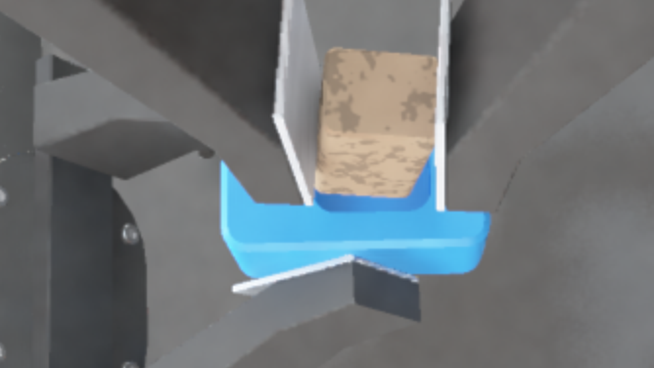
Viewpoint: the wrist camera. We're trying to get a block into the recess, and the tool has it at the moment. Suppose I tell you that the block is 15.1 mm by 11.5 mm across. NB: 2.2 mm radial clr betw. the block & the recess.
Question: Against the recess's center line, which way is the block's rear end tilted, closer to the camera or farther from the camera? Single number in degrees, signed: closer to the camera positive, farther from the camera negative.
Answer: +6

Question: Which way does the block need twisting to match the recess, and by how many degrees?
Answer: Counterclockwise, 3°

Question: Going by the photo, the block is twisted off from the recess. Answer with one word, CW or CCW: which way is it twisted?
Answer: CW

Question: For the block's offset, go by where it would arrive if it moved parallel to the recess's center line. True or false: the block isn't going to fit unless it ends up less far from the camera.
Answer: False

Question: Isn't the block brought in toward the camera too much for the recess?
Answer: Yes

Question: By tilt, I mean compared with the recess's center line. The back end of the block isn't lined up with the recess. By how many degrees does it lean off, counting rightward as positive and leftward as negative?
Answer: +6°

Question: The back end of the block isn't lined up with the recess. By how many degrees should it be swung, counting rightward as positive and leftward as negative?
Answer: -6°

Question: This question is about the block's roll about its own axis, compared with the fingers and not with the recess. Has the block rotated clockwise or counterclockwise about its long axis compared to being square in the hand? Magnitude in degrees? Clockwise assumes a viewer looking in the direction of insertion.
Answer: counterclockwise, 1°
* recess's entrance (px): (371, 166)
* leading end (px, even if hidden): (363, 160)
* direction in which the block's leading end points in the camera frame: [-0.15, 0.08, 0.99]
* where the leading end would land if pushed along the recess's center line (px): (365, 183)
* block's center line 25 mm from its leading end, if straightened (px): (357, 88)
